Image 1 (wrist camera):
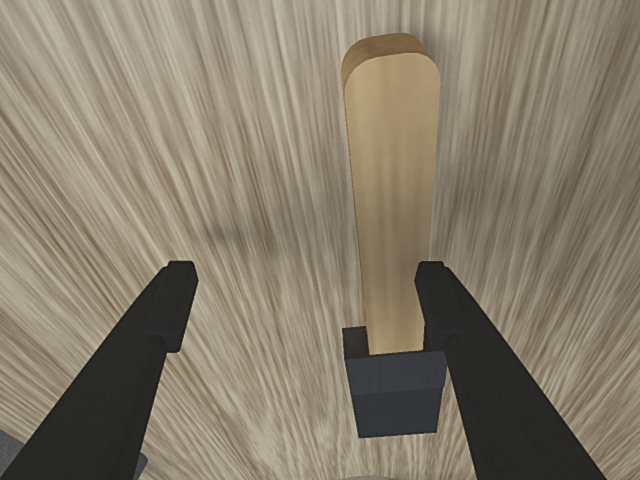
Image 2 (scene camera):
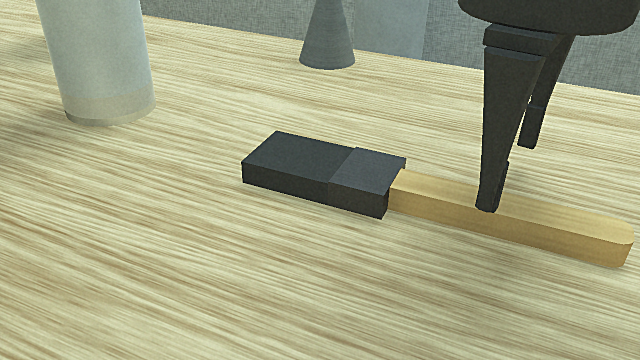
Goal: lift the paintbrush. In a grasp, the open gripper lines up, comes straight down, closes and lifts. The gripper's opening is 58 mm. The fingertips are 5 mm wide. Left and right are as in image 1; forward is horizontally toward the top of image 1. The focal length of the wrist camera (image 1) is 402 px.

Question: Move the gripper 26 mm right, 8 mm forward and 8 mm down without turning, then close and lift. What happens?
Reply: It's held firmly, and lifts cleanly.
